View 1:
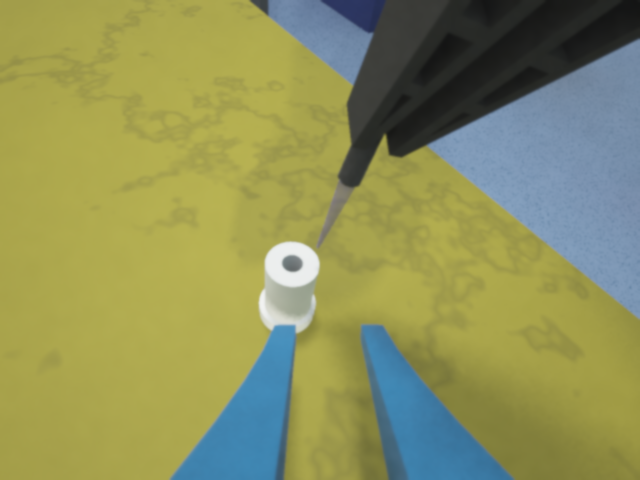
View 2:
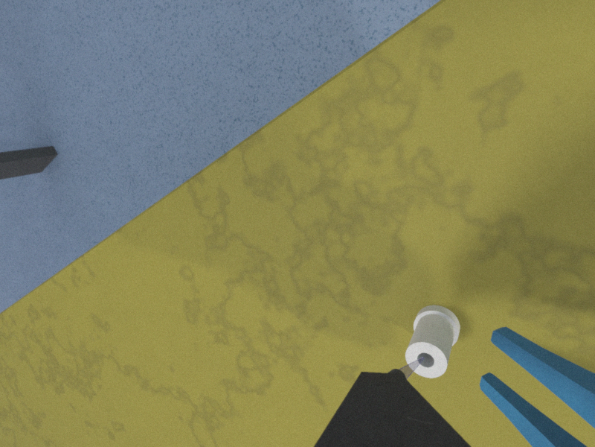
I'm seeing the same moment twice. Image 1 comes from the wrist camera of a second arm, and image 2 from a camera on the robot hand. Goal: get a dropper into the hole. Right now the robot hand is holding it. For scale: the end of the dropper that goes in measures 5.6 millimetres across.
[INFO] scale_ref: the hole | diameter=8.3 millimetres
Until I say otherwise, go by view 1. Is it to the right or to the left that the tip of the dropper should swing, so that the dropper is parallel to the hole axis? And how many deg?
right, 12°
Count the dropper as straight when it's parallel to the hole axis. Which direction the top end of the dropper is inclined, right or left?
It is inclined to the right.
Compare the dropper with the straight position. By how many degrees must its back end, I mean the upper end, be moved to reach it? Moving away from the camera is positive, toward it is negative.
-14°
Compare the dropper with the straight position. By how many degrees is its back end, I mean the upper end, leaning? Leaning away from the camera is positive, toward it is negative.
+14°
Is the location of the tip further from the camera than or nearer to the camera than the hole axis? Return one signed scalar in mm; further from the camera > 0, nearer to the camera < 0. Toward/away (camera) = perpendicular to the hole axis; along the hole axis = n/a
1.3
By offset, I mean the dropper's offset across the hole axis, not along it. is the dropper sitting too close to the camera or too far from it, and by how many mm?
too far from the camera, 1.3 mm
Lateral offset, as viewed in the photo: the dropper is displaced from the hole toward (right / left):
Right
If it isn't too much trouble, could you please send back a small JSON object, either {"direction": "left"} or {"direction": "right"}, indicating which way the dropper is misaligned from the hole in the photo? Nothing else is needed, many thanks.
{"direction": "right"}
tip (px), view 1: [317, 247]
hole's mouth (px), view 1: [292, 263]
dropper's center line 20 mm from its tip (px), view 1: [338, 202]
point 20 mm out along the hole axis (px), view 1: [296, 229]
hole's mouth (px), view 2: [425, 360]
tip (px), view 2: [423, 357]
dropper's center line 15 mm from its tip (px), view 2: [410, 367]
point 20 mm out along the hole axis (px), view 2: [417, 385]
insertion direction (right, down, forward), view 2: [0.46, -0.29, 0.84]
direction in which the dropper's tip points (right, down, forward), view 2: [0.62, -0.02, 0.78]
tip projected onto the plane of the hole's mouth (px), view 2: [427, 346]
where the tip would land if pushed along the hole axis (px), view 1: [314, 264]
